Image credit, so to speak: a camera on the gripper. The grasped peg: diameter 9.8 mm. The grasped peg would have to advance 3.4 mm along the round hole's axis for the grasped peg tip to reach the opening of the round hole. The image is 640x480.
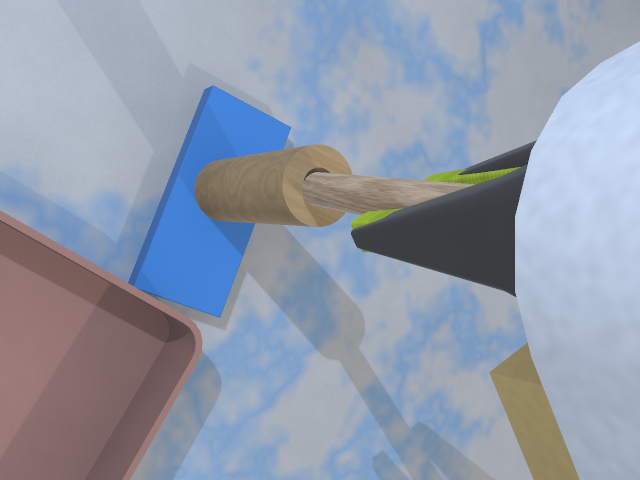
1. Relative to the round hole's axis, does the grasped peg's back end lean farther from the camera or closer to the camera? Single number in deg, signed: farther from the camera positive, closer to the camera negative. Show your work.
If it were straight, the grasped peg would be seen about 30° from end-on
It's seen about 21° from end-on
Its back end leans 30 - 21 = 9° closer to the camera, so its leading end points farther from the camera
=> -9
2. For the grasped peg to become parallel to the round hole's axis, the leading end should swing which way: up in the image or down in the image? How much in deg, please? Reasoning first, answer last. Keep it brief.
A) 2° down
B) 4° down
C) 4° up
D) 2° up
Leading end at x=317, y=189
50 mm back along its center line: x=400, y=201
If it were straight, that would be at x=428, y=184
The difference has a component of 15.0 px down in the image
At about 4.55 px/mm, that's 15.0 / 4.55 = 3.3 mm
Its back end leans asin(3.3 / 50) = 4° that way, so its leading end points up in the image
=> B
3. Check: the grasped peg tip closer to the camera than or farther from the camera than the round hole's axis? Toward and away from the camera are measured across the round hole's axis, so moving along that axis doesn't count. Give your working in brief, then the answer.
Leading end at x=317, y=189, round hole at x=319, y=185
Gap along the axis ≈ 3.4 mm
Pushed straight in, it lands at x=312, y=189
Its miss has a component of 7.2 px closer to the camera
Scale that way ≈ 2.96 px/mm
Offset = 7.2 / 2.96 = 2.4 mm
=> Closer
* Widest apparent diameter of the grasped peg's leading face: 34 px
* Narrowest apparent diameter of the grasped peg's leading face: 31 px
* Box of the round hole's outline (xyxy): [303, 167, 334, 204]
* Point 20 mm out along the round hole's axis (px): x=356, y=183
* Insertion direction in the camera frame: [-0.49, -0.06, 0.87]
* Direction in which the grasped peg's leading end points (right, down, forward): [-0.36, -0.14, 0.92]
